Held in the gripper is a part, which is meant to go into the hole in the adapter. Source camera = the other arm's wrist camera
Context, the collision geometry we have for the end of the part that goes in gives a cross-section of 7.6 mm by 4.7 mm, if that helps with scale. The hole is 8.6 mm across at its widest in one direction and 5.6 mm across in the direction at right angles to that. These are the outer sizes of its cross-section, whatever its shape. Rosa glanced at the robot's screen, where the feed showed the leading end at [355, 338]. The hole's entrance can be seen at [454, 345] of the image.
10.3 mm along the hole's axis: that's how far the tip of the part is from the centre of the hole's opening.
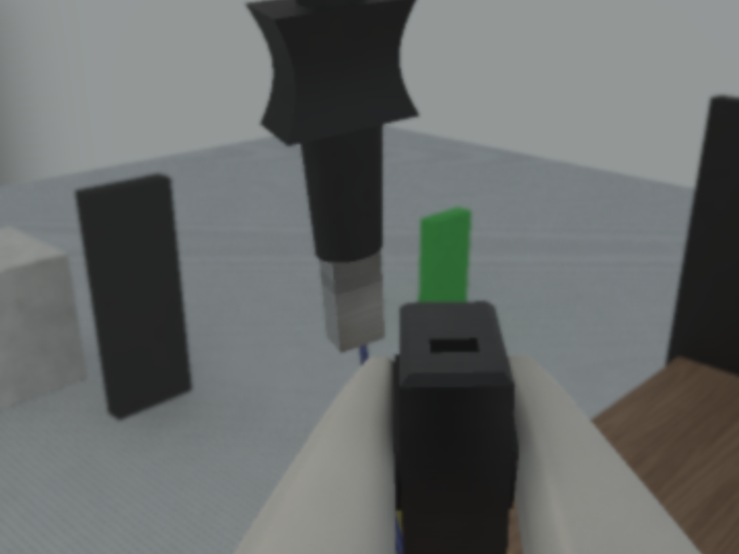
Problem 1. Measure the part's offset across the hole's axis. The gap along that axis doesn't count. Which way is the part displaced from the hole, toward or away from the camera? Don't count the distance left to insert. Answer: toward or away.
toward
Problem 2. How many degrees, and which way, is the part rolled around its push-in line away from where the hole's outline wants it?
29° counterclockwise.
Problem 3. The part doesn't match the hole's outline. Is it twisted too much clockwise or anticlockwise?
anticlockwise
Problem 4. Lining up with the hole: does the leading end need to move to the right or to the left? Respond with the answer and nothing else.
right
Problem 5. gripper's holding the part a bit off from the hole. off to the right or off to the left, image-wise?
to the left
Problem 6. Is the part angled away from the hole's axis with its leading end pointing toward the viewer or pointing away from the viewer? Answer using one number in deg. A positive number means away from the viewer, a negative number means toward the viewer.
+9
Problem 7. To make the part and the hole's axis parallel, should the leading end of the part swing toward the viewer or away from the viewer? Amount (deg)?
9° toward
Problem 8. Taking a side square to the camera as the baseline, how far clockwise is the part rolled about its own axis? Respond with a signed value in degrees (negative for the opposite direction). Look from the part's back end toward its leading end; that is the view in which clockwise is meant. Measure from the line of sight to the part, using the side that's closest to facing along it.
-25
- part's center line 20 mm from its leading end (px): [347, 220]
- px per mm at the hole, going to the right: 5.7
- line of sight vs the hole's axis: 64°
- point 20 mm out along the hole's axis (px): [455, 237]
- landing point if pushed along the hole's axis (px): [358, 397]
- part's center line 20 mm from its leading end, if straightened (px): [350, 211]
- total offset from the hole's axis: 24.3 mm
